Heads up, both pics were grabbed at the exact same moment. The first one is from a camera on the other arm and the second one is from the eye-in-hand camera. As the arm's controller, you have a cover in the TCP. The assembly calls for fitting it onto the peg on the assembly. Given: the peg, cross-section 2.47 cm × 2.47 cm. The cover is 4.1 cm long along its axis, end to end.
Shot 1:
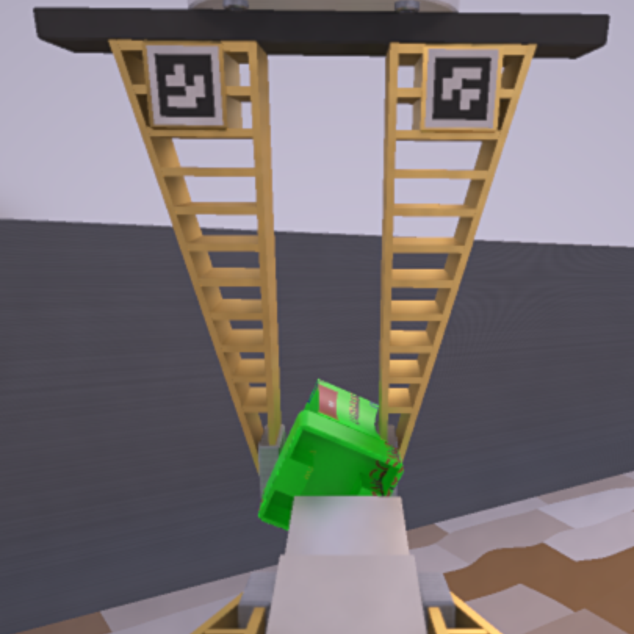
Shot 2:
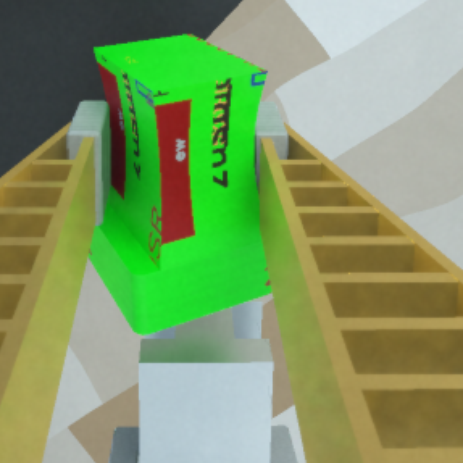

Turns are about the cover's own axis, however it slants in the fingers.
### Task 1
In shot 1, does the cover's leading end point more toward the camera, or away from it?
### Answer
toward
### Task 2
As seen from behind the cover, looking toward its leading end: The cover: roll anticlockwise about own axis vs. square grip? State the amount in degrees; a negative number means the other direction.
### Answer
25
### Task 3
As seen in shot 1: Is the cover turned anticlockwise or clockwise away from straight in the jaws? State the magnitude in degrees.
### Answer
clockwise, 25°
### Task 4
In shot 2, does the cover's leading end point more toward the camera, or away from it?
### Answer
away
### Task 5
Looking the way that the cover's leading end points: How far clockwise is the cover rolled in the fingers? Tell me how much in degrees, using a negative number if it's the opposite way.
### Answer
-25
